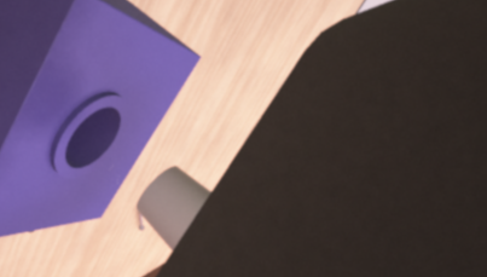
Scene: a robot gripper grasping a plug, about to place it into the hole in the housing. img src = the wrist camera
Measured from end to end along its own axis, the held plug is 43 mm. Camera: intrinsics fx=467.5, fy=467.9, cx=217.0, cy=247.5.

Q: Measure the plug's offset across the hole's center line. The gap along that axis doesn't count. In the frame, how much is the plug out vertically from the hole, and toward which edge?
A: 1.0 mm, toward the top edge
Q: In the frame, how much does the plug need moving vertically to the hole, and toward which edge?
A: 1.0 mm, toward the bottom edge
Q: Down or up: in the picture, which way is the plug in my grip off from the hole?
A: up
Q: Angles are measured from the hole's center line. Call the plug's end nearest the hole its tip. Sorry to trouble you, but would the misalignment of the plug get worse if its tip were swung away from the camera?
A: No
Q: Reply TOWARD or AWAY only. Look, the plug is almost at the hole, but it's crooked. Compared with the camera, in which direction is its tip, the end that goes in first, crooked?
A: TOWARD
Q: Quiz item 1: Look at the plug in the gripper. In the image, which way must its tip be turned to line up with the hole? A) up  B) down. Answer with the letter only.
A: B
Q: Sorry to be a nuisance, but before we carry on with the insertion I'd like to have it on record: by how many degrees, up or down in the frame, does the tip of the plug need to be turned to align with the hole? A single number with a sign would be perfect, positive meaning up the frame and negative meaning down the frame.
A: -2°
